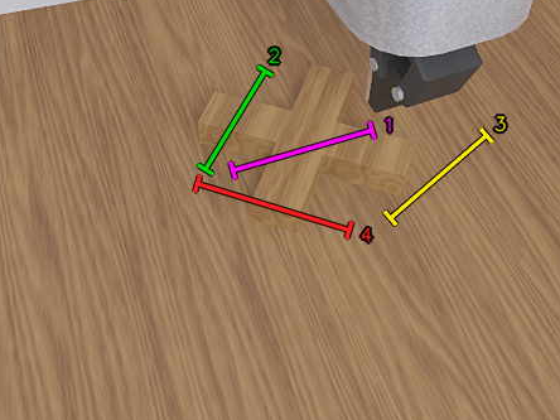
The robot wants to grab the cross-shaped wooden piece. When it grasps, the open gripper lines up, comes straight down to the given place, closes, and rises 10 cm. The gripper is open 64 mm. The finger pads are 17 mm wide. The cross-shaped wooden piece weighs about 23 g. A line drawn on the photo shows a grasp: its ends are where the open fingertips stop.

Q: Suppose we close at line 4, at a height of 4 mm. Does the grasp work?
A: Yes.
